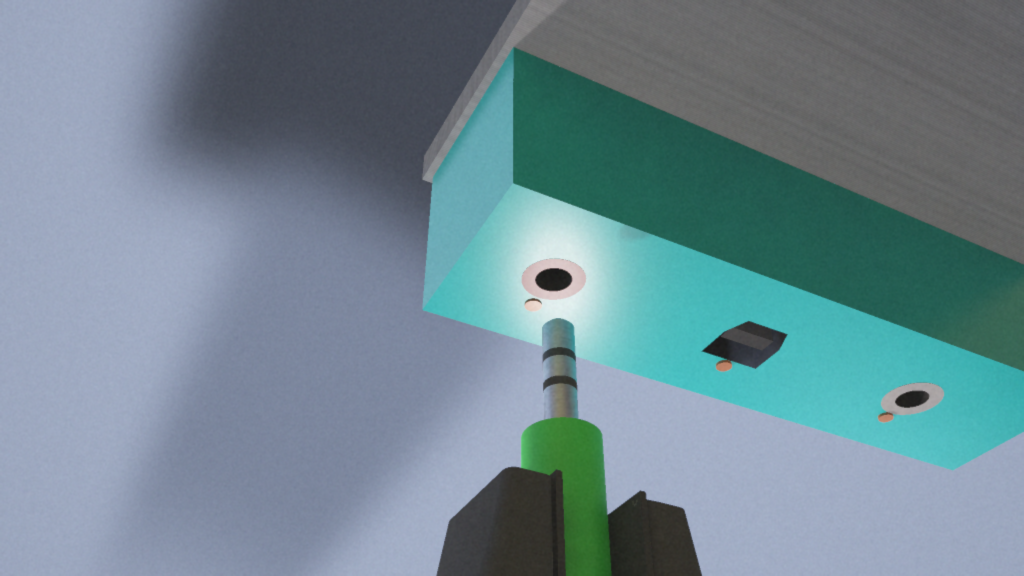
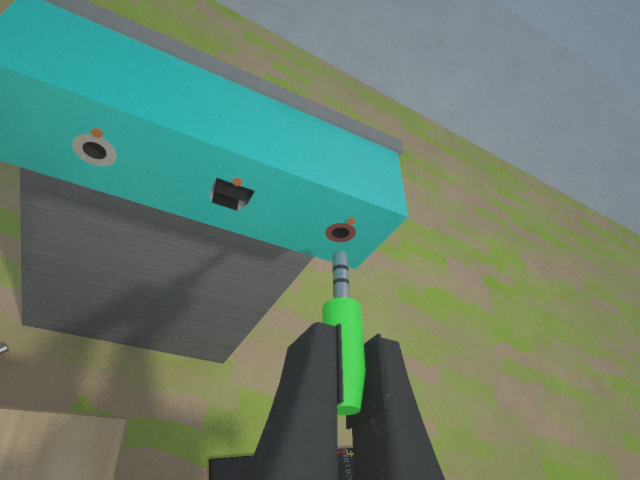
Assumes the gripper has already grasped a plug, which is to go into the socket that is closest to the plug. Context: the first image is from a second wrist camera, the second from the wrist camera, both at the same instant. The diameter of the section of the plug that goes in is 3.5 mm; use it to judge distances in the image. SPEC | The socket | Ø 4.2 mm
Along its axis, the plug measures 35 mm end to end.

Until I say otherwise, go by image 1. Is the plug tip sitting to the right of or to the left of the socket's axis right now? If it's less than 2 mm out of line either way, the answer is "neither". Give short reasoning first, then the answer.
Tip at (558, 324), socket at (553, 279)
Gap along the axis ≈ 6.3 mm
Pushed straight in, it lands at (556, 279)
Its miss has a component of 2.8 px to the right
Scale that way ≈ 8.92 px/mm
Offset = 2.8 / 8.92 = 0.3 mm
So: neither

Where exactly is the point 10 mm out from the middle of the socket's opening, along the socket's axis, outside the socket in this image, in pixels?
(556, 352)

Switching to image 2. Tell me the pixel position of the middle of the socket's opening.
(340, 232)

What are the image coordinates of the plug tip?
(339, 253)

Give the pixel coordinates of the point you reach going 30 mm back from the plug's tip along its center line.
(344, 383)

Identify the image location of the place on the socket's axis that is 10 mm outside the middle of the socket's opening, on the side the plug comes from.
(341, 267)

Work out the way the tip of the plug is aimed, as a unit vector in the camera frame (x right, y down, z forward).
[0.00, -0.78, 0.62]

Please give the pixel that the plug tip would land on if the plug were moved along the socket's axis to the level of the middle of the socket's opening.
(339, 232)
